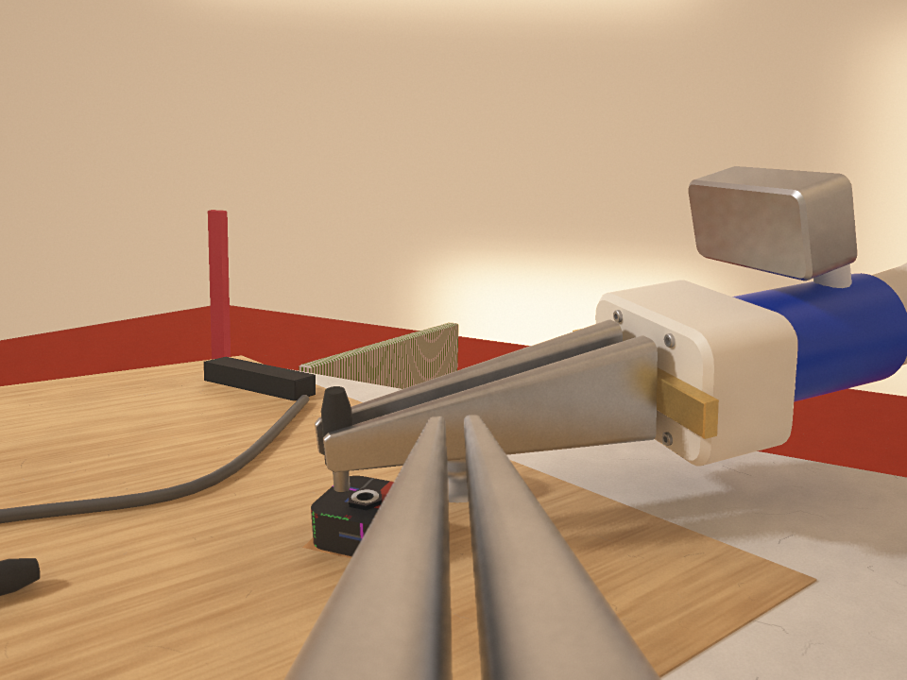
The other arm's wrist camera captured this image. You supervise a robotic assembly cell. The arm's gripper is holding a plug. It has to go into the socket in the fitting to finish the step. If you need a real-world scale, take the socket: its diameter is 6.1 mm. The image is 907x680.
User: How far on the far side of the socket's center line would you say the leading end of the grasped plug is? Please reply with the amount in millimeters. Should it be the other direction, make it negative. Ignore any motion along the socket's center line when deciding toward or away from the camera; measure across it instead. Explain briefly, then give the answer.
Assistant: Tip at [342, 490], socket at [365, 496]
Gap along the axis ≈ 4.0 mm
Pushed straight in, it lands at [342, 500]
Its miss has a component of 2.3 px to the near side
Scale that way ≈ 1.4 px/mm
Offset = 2.3 / 1.4 = 1.6 mm
Answer: -1.6

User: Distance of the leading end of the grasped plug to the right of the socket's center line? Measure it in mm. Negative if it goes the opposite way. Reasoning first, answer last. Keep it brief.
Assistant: Tip at [342, 490], socket at [365, 496]
Gap along the axis ≈ 4.0 mm
Pushed straight in, it lands at [342, 500]
Its miss has a component of 22.5 px left
Scale that way ≈ 2.93 px/mm
Offset = 22.5 / 2.93 = 7.7 mm
Answer: -7.7

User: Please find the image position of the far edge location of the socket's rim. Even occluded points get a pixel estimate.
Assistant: [364, 492]

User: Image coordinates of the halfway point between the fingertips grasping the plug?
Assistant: [321, 445]

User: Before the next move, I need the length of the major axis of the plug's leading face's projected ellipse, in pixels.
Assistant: 11 px

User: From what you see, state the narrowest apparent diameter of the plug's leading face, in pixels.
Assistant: 6 px

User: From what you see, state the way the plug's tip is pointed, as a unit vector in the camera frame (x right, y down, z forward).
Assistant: [0.02, 0.94, 0.34]
